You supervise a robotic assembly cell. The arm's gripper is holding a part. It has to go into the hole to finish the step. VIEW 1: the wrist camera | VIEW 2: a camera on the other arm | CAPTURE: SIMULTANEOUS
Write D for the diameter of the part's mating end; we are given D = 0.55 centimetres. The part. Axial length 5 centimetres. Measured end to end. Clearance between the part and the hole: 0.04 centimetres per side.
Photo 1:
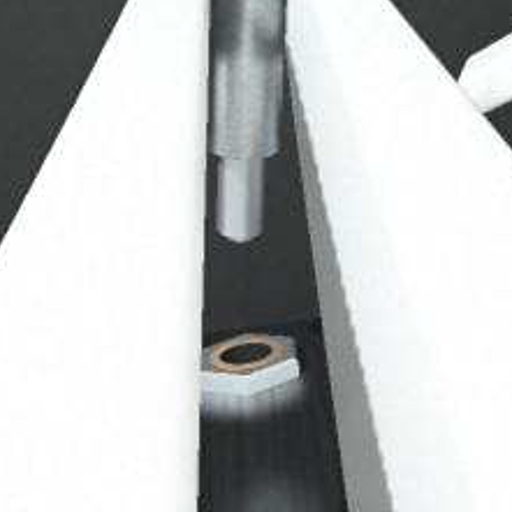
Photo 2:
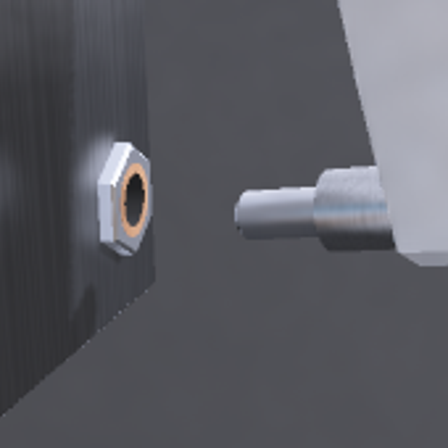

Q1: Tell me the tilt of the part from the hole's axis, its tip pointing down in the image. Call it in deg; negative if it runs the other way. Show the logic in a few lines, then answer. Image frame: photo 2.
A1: Tip at (242, 216)
10 mm back along its center line: (323, 211)
If it were straight, that would be at (328, 222)
The difference has a component of 10.2 px up in the image
At about 9.15 px/mm, that's 10.2 / 9.15 = 1.1 mm
Its rear end leans asin(1.1 / 10) = 6° that way, so its tip points down in the image
Answer: 6

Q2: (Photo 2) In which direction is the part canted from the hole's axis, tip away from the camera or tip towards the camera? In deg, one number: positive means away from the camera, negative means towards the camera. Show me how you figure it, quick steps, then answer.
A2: If it were straight, the part would be seen about 73° from end-on
It's seen about 62° from end-on
Its rear end leans 73 - 62 = 11° towards the camera, so its tip points away from the camera
Answer: 11
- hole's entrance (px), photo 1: (246, 353)
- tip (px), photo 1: (239, 234)
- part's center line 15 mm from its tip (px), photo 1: (243, 110)
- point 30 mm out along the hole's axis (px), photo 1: (216, 95)
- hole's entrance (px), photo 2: (134, 200)
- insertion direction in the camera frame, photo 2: [-0.94, -0.10, 0.33]
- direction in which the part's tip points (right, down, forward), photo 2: [-0.86, 0.00, 0.51]
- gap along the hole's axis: 13.4 mm
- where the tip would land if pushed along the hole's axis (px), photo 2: (132, 208)
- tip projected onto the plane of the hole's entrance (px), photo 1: (252, 349)
